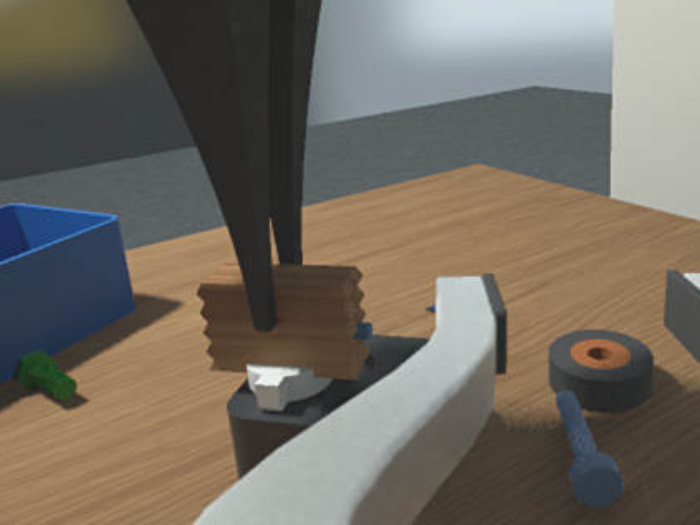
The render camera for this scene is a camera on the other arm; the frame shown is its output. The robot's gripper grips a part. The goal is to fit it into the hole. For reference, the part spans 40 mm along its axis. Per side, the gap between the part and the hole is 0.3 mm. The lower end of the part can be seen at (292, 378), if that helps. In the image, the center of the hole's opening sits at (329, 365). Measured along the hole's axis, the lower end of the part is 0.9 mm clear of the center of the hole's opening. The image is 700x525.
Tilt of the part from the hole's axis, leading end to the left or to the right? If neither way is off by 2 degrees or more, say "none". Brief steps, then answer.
Leading end at (292, 378)
30 mm back along its center line: (283, 302)
If it were straight, that would be at (283, 302)
The difference has a component of 0.0 px to the right
At about 2.95 px/mm, that's 0.0 / 2.95 = 0.0 mm
Its top leans asin(0.0 / 30) = 0° that way
Final answer: none

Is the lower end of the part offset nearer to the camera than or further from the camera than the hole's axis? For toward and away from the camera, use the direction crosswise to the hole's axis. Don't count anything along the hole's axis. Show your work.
Leading end at (292, 378), hole at (329, 365)
Gap along the axis ≈ 0.9 mm
Pushed straight in, it lands at (293, 380)
Its miss has a component of 8.9 px nearer to the camera
Scale that way ≈ 1.42 px/mm
Offset = 8.9 / 1.42 = 6.3 mm
Final answer: nearer

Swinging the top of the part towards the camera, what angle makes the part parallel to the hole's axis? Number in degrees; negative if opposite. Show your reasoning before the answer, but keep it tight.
Leading end at (292, 378)
30 mm back along its center line: (283, 302)
If it were straight, that would be at (283, 302)
The difference has a component of 0.0 px nearer to the camera
At about 1.21 px/mm, that's 0.0 / 1.21 = 0.0 mm
Its top leans asin(0.0 / 30) = 0° that way
Final answer: 0

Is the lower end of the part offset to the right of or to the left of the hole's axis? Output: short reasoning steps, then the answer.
Leading end at (292, 378), hole at (329, 365)
Gap along the axis ≈ 0.9 mm
Pushed straight in, it lands at (293, 380)
Its miss has a component of 38.0 px to the left
Scale that way ≈ 2.78 px/mm
Offset = 38.0 / 2.78 = 13.7 mm
Final answer: left

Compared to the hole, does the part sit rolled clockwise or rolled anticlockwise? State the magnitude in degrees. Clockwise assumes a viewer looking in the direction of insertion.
anticlockwise, 2 degrees

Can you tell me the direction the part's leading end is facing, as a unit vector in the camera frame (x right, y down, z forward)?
[0.06, 0.96, 0.29]
